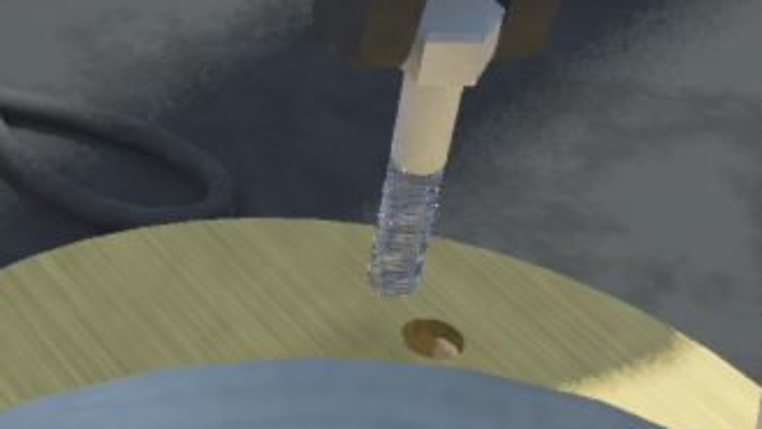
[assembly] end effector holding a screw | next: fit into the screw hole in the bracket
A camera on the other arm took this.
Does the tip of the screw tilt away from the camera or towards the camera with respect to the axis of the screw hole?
Away
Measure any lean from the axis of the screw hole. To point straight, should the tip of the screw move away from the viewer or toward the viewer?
toward
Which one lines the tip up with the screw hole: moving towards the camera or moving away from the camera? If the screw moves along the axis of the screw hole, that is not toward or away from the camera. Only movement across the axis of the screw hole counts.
Towards
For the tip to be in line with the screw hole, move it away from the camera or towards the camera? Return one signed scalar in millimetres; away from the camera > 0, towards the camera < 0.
-2.8
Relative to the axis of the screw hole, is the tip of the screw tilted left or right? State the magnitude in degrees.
0 degrees
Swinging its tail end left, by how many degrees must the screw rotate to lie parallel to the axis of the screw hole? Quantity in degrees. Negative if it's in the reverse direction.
0
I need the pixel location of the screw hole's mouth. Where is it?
(432, 338)
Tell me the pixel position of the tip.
(393, 279)
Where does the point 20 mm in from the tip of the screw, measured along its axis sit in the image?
(417, 157)
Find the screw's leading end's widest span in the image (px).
50
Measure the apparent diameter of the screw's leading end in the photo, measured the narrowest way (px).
38
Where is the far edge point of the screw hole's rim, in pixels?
(436, 319)
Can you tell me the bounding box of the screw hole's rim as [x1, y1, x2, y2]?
[400, 318, 464, 359]
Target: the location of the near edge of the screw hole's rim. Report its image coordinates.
(428, 358)
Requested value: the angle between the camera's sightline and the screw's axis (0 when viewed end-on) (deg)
40
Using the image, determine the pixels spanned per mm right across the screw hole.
8.7
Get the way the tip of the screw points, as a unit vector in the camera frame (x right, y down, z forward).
[-0.09, 0.58, 0.81]
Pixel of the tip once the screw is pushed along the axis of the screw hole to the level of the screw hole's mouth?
(385, 312)
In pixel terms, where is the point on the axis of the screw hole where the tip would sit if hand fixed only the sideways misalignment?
(441, 305)
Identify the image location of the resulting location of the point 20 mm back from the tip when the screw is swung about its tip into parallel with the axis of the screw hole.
(426, 128)
